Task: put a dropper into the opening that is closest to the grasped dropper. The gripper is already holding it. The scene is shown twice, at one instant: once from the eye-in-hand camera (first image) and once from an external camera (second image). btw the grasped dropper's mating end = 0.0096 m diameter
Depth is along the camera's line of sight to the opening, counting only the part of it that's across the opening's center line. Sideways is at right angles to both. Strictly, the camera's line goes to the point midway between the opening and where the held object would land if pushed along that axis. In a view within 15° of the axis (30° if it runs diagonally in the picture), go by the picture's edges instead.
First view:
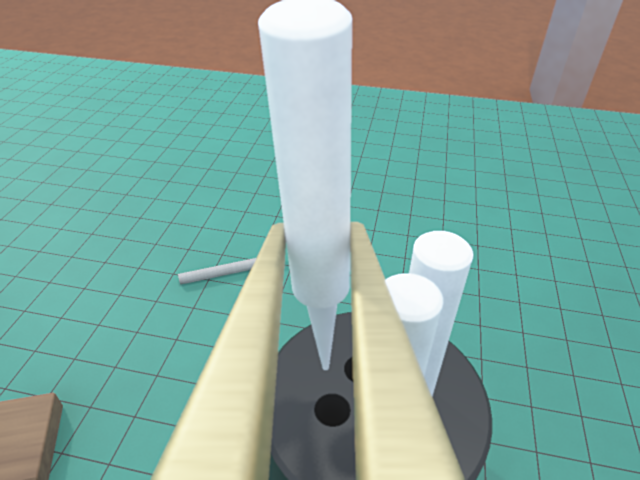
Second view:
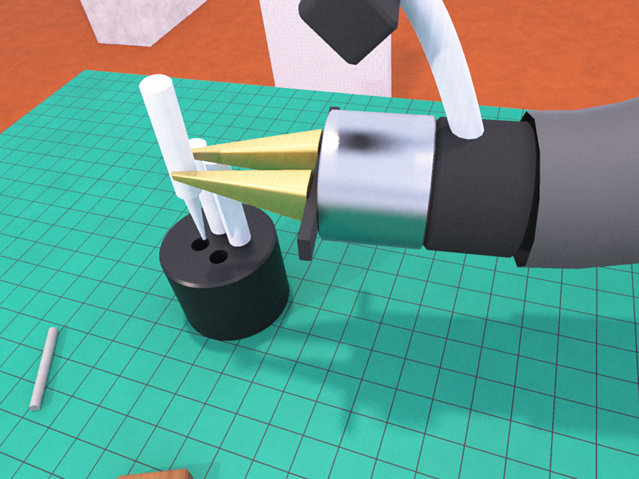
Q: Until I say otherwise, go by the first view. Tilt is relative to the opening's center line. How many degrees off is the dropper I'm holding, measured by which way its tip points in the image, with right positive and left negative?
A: 3°
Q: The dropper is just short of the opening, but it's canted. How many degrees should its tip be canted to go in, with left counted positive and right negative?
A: +3°
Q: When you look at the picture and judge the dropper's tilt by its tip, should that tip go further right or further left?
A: The tip should go further left.
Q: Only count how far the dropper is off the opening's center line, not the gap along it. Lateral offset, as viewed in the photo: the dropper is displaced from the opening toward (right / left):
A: Left
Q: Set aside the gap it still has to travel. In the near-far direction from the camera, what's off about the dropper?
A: It's too far from the camera.
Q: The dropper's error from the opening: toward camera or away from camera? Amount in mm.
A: Away from camera, 3.4 mm.
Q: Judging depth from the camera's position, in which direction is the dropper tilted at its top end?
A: Toward the camera's position
